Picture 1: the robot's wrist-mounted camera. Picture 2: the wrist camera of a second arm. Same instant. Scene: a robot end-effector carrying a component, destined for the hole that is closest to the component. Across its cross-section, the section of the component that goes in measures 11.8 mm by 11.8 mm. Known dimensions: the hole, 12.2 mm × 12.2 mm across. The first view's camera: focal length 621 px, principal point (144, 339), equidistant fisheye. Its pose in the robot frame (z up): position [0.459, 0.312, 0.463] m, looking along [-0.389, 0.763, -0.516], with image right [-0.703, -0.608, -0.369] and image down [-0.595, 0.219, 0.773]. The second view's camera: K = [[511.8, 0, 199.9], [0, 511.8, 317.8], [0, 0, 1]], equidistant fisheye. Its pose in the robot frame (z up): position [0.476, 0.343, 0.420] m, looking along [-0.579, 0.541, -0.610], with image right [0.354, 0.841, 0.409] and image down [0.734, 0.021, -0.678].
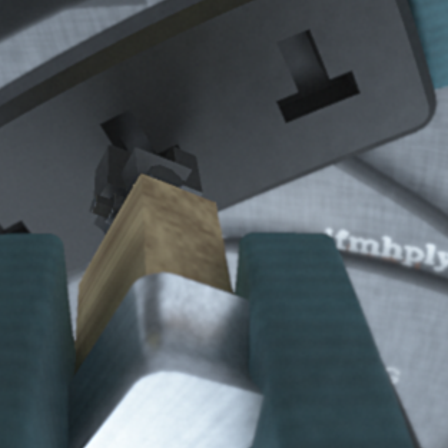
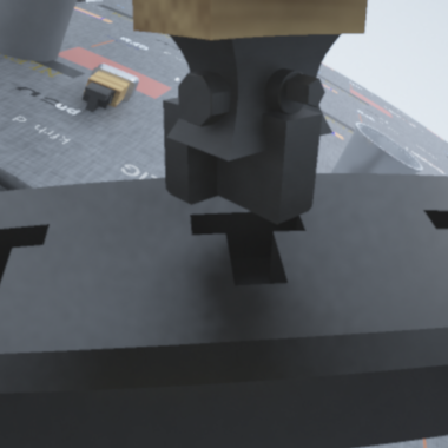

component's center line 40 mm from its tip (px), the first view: (150, 402)

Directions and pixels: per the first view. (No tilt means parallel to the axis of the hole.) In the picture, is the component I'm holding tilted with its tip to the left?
Yes
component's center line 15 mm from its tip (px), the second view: (256, 45)
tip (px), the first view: (139, 170)
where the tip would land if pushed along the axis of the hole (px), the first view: (140, 155)
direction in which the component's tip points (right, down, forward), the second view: [0.00, 0.79, 0.62]
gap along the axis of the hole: 5.0 mm
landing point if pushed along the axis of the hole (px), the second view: (248, 237)
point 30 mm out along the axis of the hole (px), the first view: (129, 265)

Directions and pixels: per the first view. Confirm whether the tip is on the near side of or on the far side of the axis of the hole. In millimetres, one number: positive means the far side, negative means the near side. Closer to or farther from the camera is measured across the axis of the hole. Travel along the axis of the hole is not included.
0.9

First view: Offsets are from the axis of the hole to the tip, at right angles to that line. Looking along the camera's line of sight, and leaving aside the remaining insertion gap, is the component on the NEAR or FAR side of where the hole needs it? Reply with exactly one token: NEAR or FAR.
FAR
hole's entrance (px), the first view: (134, 149)
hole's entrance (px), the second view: (252, 244)
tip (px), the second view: (250, 197)
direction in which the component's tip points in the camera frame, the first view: [-0.03, -0.76, 0.65]

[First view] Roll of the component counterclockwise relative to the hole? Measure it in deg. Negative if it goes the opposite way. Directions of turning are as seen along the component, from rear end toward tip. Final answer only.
36

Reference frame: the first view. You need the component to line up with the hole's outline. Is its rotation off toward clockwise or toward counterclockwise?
It's off toward counterclockwise.

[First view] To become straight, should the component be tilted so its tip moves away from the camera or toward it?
It should be tilted so its tip moves away from the camera.

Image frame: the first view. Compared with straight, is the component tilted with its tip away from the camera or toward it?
It's tilted with its tip toward the camera.
